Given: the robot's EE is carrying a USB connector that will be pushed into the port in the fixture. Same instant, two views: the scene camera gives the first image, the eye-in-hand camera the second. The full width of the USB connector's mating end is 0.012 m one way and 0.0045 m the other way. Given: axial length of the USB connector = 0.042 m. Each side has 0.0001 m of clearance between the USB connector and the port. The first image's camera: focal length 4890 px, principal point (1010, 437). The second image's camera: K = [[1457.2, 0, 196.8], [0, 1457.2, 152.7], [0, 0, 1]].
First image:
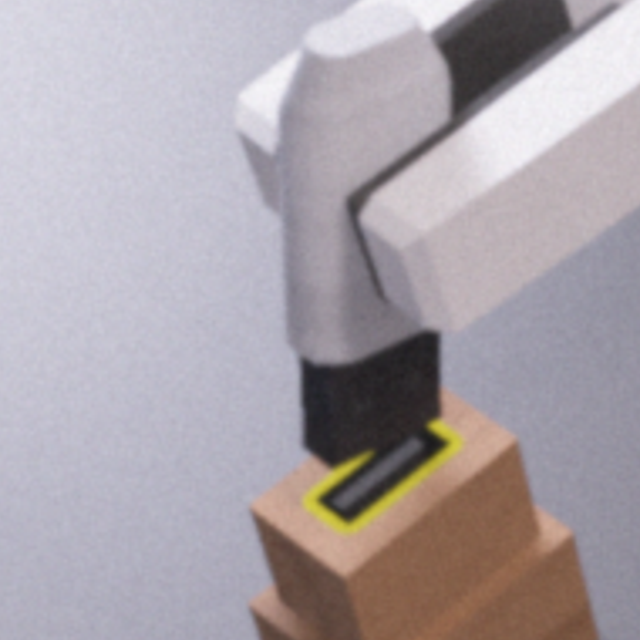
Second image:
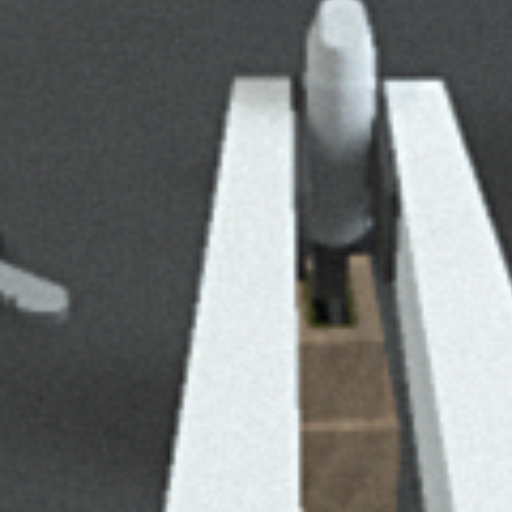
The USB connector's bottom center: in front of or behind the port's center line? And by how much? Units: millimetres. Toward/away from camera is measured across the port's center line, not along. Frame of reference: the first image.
0.0 mm

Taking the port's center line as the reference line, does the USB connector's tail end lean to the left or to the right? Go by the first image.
right

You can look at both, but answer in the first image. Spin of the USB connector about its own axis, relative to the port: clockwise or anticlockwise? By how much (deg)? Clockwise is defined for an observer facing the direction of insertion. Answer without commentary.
clockwise, 3 degrees

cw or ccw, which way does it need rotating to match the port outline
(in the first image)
ccw

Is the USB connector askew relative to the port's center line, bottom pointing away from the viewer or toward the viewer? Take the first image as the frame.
toward

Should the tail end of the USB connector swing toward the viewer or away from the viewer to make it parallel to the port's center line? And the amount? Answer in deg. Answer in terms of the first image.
toward, 8 degrees
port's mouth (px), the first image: (383, 472)
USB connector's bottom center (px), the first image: (372, 434)
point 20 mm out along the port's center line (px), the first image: (338, 316)
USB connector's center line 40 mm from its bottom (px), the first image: (361, 46)
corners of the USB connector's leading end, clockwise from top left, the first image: (300, 448), (412, 395), (444, 420), (332, 474)
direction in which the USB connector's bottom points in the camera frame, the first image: [-0.06, 0.79, 0.61]
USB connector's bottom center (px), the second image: (328, 267)
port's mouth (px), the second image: (328, 298)
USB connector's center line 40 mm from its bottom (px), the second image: (342, 33)
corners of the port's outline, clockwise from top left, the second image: (308, 273), (342, 272), (350, 323), (314, 325)
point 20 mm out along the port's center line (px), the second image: (328, 171)
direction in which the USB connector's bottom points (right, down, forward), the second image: [0.02, 0.73, 0.68]
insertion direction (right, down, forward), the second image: [0.04, 0.87, 0.49]
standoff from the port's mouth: 5.0 mm
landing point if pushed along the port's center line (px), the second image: (328, 297)
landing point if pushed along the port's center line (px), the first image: (383, 472)

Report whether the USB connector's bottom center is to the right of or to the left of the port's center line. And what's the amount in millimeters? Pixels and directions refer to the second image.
0.0 mm
